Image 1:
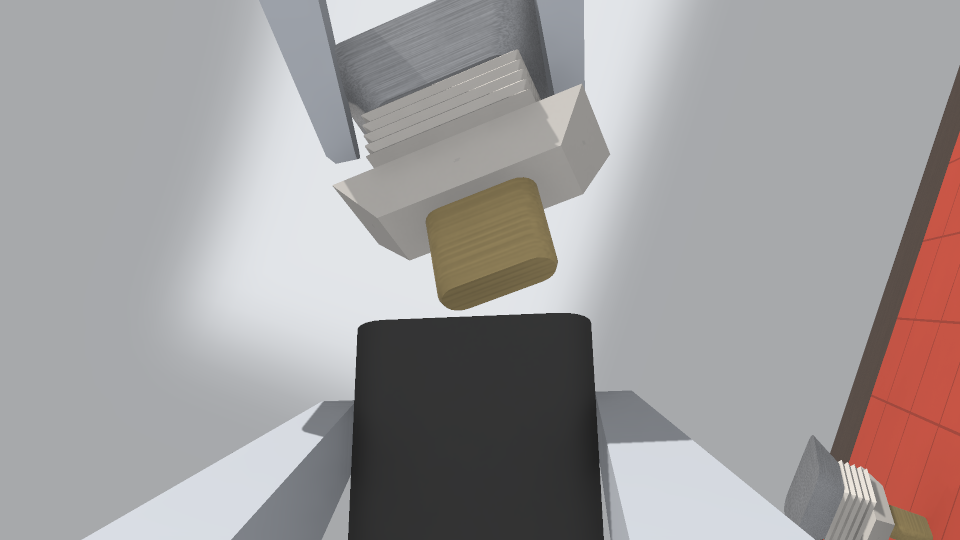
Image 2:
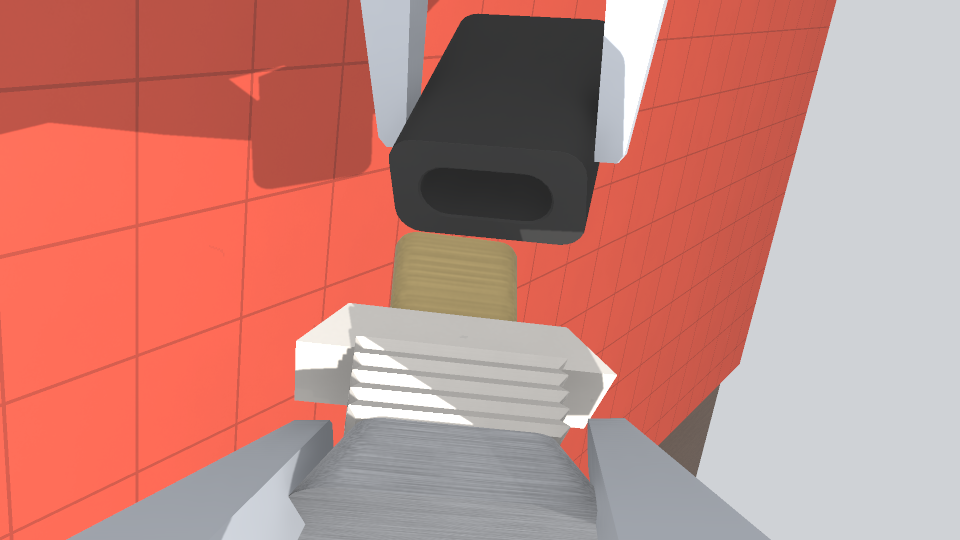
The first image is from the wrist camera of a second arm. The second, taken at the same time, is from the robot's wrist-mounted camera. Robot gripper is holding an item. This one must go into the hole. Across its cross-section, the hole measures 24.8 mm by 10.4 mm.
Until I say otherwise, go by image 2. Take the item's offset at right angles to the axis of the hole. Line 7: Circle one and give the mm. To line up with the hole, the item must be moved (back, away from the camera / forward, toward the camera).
Forward, toward the camera, 4.9 mm
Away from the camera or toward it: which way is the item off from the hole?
away
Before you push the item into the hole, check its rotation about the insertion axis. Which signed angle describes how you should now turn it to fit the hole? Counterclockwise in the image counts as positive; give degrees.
+15°
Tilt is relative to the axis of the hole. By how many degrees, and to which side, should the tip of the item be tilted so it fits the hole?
15° to the right
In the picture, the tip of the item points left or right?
left
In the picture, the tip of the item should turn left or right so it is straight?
right
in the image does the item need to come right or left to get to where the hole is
right
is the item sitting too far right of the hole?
no
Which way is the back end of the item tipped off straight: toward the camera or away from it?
The back end is tipped away from the camera.
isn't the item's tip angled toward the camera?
yes
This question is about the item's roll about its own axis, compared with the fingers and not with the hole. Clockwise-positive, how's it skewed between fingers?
+14°
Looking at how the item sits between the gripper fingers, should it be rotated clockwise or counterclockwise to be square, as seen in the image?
Counterclockwise
